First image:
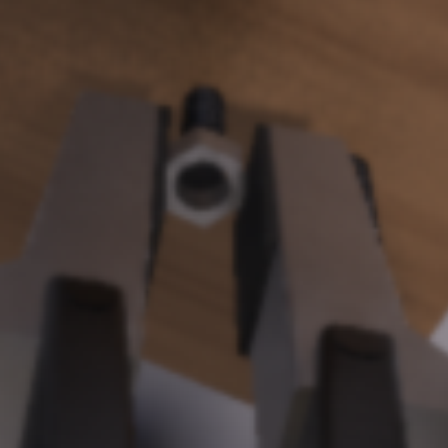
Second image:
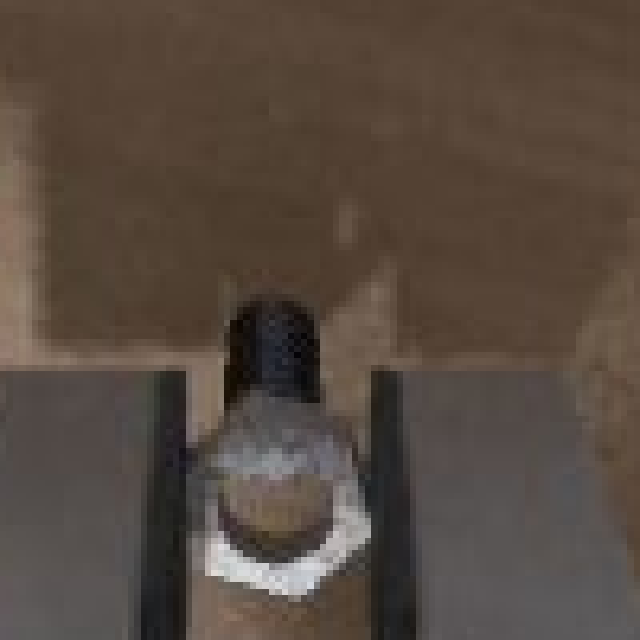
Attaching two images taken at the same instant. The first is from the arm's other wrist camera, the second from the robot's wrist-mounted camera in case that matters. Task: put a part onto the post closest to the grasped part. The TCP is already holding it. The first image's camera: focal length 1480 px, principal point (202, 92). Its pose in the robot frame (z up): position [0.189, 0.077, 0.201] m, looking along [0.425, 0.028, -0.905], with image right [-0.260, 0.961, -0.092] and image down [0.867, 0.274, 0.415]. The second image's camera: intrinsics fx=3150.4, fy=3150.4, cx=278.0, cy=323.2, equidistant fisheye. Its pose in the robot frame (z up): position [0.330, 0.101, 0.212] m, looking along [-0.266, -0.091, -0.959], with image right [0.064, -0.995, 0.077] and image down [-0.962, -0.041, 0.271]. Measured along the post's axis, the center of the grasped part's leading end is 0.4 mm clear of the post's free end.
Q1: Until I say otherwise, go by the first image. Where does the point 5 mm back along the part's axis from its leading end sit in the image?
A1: (202, 185)

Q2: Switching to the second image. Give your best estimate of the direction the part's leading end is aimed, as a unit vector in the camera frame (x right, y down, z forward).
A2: [0.04, -0.29, 0.96]

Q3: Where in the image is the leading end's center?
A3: (279, 478)

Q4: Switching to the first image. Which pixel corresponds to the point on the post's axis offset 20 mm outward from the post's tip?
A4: (196, 273)

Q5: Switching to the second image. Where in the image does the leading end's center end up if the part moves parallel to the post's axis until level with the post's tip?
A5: (279, 475)

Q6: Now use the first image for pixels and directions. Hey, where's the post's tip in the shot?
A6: (200, 182)

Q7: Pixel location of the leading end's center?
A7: (201, 166)

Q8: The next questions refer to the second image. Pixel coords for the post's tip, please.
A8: (272, 433)

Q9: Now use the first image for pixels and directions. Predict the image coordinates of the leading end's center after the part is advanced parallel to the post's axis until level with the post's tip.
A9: (201, 164)

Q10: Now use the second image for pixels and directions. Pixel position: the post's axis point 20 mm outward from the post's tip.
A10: (271, 545)

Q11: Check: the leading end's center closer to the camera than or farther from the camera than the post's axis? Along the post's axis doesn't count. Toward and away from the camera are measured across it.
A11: farther

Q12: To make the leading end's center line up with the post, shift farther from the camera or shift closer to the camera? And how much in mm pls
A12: closer, 2.5 mm

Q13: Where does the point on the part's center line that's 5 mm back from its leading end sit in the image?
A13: (275, 508)

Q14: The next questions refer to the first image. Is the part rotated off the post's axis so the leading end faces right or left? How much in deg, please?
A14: left, 2°

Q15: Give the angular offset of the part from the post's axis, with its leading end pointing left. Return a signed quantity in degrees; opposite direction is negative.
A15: 2
